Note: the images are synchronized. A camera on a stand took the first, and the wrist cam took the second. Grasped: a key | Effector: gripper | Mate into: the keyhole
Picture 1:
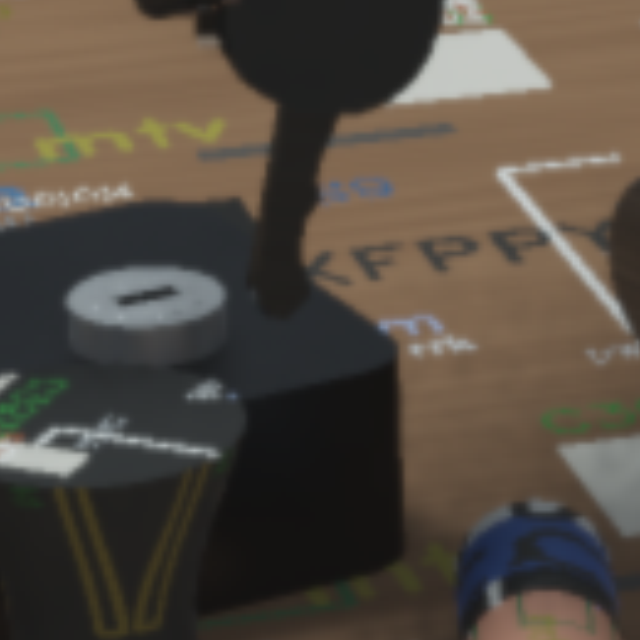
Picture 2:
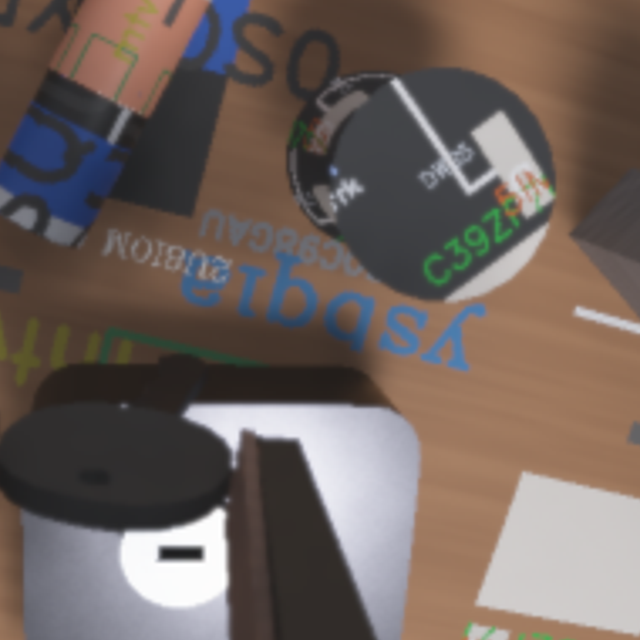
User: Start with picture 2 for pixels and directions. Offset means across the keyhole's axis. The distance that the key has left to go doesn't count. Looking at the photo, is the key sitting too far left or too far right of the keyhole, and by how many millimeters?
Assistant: Too far right, 6.3 mm

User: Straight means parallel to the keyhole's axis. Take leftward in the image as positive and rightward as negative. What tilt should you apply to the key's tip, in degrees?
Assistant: 17°

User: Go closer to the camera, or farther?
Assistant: Farther.

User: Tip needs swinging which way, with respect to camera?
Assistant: Away from the camera.

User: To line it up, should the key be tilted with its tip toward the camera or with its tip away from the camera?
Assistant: Tilt it 2° with its tip away from the camera.

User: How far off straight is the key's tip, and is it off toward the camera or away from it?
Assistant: 2°, toward the camera
